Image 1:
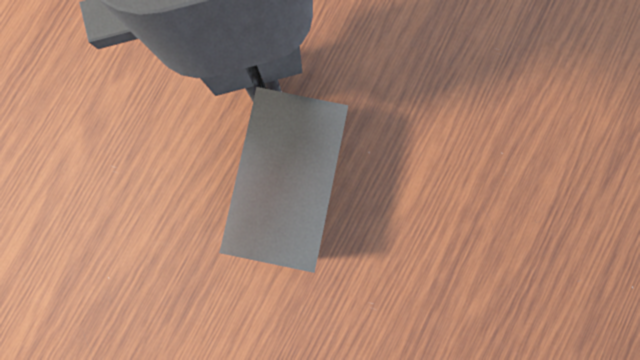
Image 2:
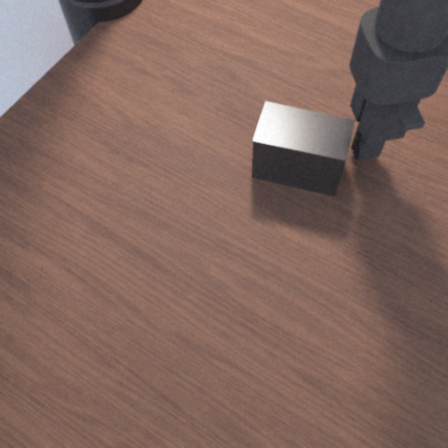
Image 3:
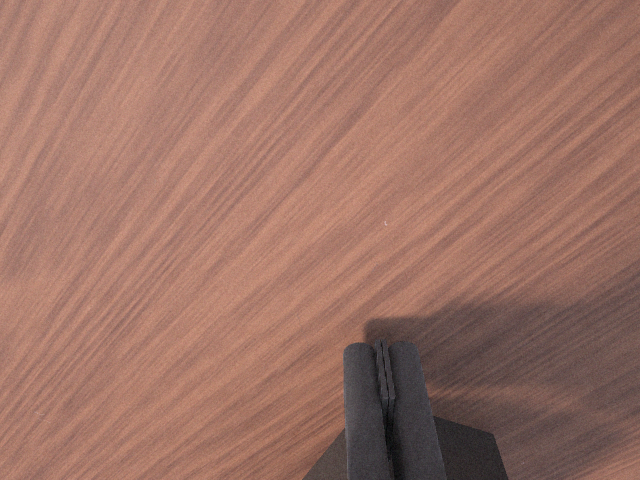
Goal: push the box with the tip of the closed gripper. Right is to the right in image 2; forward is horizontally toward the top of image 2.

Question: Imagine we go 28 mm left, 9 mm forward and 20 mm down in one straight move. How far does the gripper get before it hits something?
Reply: About 4 mm
